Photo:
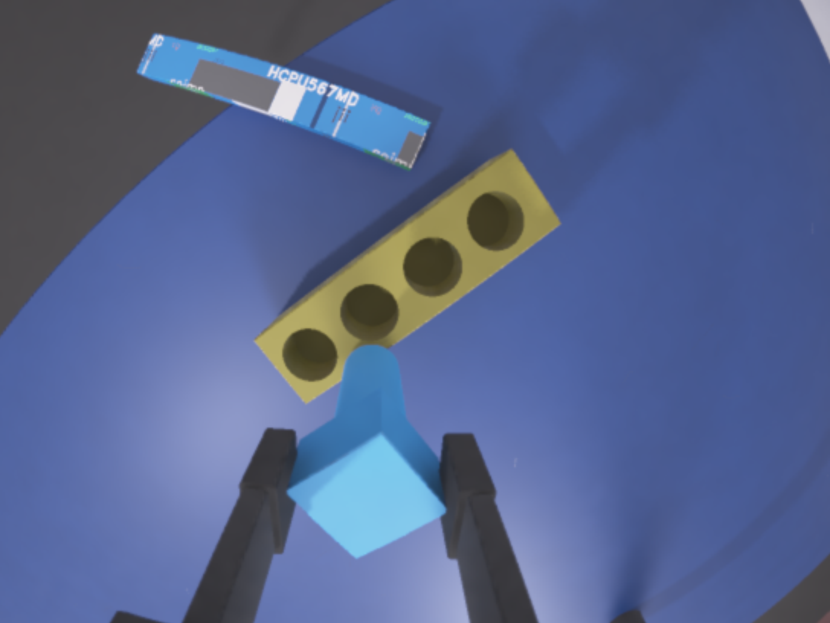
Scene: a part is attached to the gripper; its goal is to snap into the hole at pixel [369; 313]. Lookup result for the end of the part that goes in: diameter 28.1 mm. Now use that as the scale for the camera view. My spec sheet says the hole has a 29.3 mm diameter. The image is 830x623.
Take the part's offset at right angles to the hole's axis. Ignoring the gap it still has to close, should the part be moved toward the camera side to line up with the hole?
Yes
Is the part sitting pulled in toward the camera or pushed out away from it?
Pushed out away from the camera, 28.6 mm.
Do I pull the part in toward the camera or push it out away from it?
Pull it in toward the camera, 28.6 mm.
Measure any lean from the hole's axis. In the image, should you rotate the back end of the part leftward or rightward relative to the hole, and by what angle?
Leftward, 2°
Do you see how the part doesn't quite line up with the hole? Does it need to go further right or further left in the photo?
It needs to go further left.
